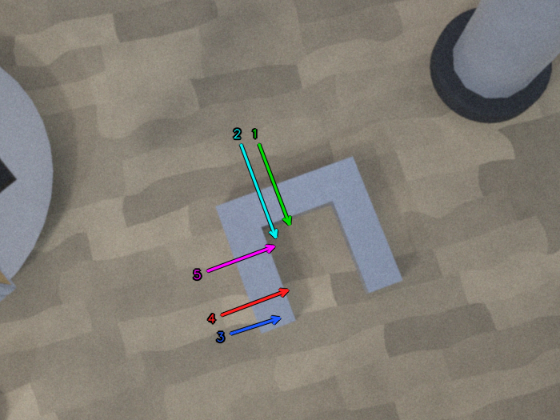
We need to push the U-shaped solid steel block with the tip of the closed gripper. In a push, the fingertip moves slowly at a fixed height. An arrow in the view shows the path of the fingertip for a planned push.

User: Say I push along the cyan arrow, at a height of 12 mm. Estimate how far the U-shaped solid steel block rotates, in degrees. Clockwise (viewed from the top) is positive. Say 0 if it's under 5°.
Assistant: -24
